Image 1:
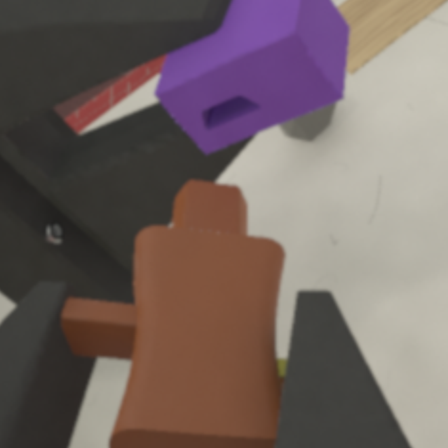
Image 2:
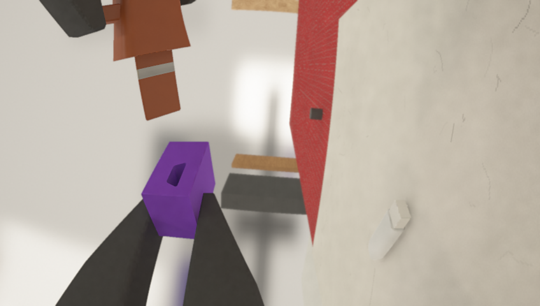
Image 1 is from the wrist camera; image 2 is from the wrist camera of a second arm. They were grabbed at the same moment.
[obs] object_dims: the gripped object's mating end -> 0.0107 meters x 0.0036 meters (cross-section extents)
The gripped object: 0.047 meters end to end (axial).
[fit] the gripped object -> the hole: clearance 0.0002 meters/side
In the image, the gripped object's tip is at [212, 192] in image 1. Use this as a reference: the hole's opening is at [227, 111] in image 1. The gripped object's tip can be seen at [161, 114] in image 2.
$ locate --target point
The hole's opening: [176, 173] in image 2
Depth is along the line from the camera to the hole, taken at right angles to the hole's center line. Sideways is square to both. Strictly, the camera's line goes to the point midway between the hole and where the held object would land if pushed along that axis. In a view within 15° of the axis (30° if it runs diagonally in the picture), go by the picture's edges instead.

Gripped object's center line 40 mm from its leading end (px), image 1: [203, 417]
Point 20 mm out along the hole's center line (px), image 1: [206, 203]
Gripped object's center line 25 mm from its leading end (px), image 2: [147, 22]
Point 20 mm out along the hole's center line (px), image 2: [161, 115]
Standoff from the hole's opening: 19.2 mm
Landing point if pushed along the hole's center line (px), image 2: [175, 170]
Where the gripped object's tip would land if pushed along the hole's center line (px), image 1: [232, 104]

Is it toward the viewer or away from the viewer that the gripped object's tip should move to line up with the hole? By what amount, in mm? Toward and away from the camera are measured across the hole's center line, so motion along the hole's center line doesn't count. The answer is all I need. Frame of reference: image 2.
Toward, 1.9 mm

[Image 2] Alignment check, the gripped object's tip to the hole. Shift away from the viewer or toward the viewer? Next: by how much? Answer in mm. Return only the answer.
Toward, 1.9 mm

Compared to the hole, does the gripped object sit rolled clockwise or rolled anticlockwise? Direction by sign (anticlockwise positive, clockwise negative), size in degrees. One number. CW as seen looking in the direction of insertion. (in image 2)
-41

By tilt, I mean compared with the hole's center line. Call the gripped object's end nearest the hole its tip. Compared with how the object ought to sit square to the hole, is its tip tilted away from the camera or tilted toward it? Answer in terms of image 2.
Toward it

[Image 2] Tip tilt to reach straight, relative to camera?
12° away from the camera.
